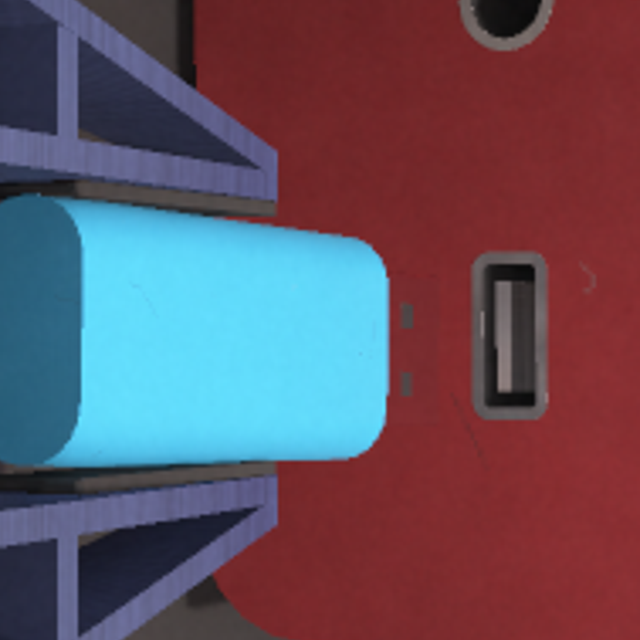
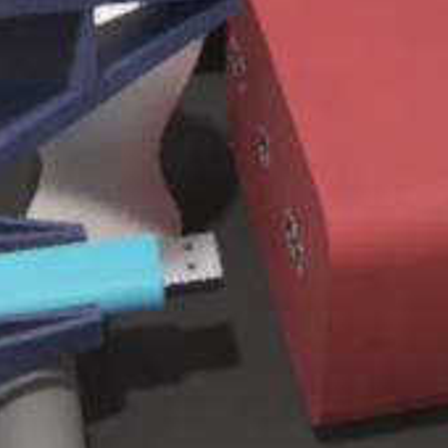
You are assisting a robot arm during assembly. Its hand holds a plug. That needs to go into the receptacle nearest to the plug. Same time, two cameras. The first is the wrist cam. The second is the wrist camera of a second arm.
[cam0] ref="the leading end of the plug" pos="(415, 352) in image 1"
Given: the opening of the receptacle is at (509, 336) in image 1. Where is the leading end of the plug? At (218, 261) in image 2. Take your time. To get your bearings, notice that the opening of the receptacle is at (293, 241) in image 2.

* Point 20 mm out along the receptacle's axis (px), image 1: (405, 335)
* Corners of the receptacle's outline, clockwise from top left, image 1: (482, 265), (535, 263), (536, 408), (484, 408)
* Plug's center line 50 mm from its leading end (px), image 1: (29, 330)
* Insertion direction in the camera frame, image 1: [0.42, 0.00, 0.91]
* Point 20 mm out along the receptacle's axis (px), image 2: (196, 255)
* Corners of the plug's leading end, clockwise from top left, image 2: (213, 232), (223, 275), (223, 290), (214, 247)
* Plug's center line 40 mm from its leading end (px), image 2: (16, 290)
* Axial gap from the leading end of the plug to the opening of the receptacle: 15.8 mm
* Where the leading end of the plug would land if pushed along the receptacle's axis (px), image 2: (294, 249)
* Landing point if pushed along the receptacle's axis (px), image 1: (496, 351)
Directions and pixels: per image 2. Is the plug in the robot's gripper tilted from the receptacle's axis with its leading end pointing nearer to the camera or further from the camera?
Nearer
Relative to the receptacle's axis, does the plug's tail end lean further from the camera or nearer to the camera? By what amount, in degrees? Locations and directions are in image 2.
Further, 2°
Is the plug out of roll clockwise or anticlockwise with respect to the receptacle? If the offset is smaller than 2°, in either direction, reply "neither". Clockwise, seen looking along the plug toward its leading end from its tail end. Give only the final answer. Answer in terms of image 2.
neither
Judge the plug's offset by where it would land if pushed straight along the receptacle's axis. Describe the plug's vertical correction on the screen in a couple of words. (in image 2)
Move it up
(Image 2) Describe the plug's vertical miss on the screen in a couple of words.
Too far down
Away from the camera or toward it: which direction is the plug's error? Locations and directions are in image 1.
Away from the camera.
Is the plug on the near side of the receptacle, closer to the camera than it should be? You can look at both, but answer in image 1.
No
